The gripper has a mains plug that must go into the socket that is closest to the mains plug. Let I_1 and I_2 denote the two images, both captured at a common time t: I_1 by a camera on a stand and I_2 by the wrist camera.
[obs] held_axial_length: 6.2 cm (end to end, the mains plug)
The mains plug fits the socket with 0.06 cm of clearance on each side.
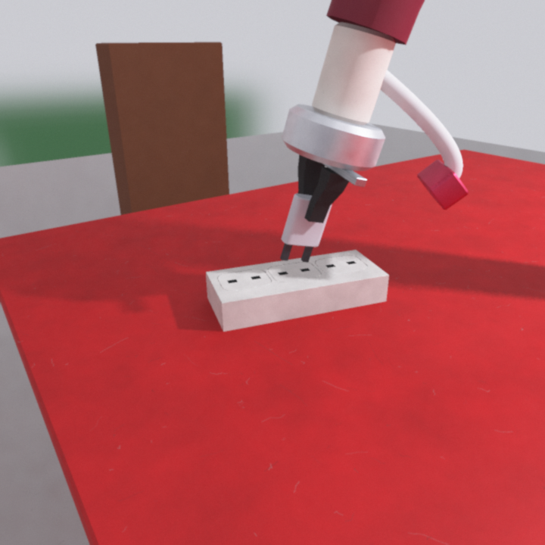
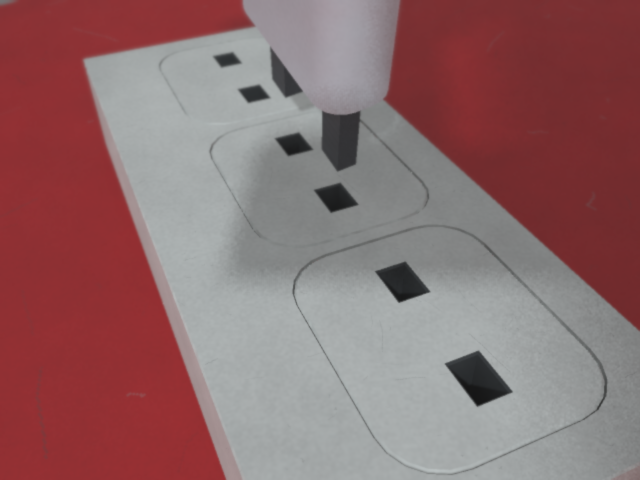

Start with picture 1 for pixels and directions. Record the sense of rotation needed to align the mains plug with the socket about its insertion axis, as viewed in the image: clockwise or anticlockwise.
clockwise

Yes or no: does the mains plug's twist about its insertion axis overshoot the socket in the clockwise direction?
No

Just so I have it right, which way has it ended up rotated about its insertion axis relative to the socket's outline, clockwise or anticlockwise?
Anticlockwise

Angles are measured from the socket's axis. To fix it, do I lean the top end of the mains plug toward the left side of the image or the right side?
Left side
